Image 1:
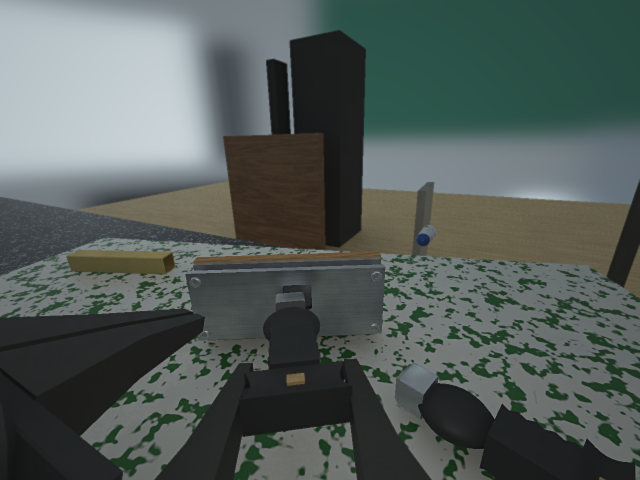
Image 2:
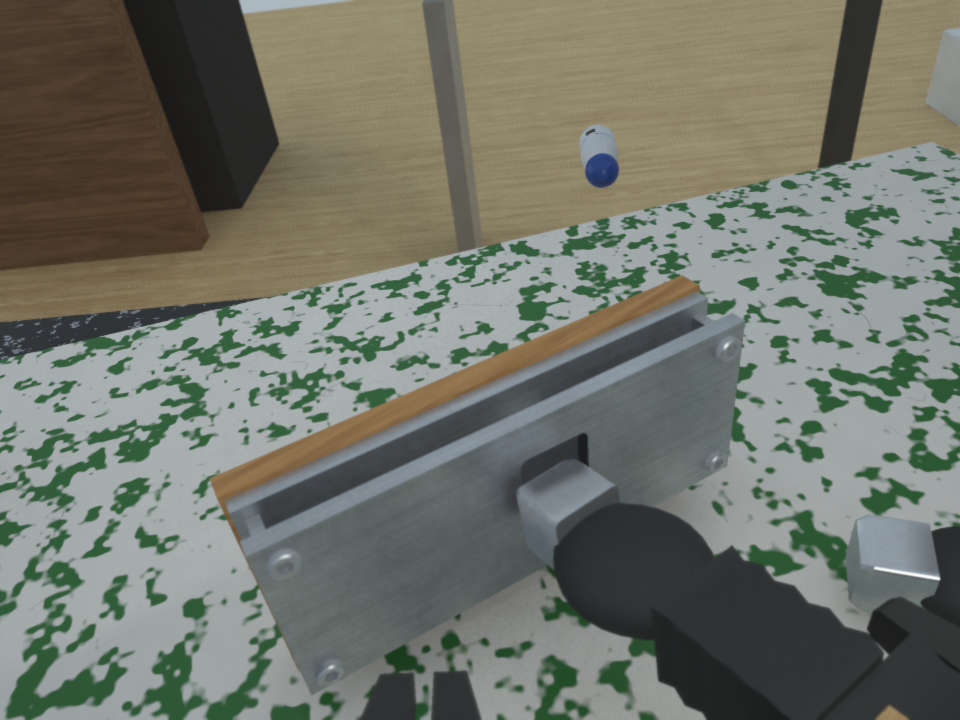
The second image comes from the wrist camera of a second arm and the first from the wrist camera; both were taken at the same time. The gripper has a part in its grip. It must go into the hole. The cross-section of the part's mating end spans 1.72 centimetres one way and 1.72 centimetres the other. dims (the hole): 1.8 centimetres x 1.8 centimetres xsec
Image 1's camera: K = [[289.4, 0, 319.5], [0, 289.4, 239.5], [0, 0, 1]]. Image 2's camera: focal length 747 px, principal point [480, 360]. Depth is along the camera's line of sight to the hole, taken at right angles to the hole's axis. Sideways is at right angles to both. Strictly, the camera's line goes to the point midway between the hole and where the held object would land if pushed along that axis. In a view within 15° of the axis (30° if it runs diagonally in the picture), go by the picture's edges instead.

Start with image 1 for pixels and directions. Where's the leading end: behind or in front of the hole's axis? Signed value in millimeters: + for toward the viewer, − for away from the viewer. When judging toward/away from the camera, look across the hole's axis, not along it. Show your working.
Image 1: leading end at [290, 303], hole at [297, 297]
Image 2: leading end at [545, 498], hole at [556, 474]
Let g be the gap along the axis, d the offset away from image 1's camera, and s the offset to the right in image 1
s ≈ -4.1 mm
In image 1 it looks 4.2 mm out along the axis: 0.51 g + 0.86 d + 0.02 s = 4.2
In image 2 it looks 2.2 mm out along the axis: 0.8 g + 0.49 d + 0.34 s = 2.2
Solving: g = 2.3 mm, d = 3.6 mm
=> -3.6

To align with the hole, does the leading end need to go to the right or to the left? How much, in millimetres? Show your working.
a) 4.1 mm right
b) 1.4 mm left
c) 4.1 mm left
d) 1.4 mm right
Leading end at [290, 303], hole at [297, 297]
Gap along the axis ≈ 2.3 mm
Pushed straight in, it lands at [290, 302]
Its miss has a component of 6.5 px to the left
Scale that way ≈ 1.57 px/mm
Offset = 6.5 / 1.57 = 4.1 mm
=> a

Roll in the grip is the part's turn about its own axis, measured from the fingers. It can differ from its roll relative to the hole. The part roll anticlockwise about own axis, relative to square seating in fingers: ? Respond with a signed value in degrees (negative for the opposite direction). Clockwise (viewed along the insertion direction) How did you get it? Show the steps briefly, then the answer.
Across its leading end, its midline runs from [278, 304] to [301, 302]
Square in the fingers, that would run from [278, 304] to [301, 303]
So it's rolled about 0°
=> 0

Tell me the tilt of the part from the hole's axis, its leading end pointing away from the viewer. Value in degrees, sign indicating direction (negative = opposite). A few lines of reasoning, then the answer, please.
Leading end at [290, 303]
50 mm back along its center line: [293, 349]
If it were straight, that would be at [283, 361]
The difference has a component of 12.4 px toward the viewer
At about 1.74 px/mm, that's 12.4 / 1.74 = 7.1 mm
Its back end leans asin(7.1 / 50) = 8° that way, so its leading end points away from the viewer
=> +8

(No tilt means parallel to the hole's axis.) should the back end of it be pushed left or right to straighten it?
left

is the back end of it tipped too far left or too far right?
right
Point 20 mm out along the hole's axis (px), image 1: [295, 315]
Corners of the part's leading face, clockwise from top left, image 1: [277, 294], [301, 292], [302, 313], [279, 315]
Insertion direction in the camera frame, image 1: [-0.03, -0.33, 0.94]
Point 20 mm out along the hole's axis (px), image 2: [609, 531]
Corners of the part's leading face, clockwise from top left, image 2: [515, 489], [566, 458], [574, 506], [525, 538]
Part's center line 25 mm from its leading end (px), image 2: [622, 557]
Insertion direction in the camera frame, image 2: [-0.48, -0.49, 0.73]
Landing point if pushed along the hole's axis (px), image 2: [540, 492]
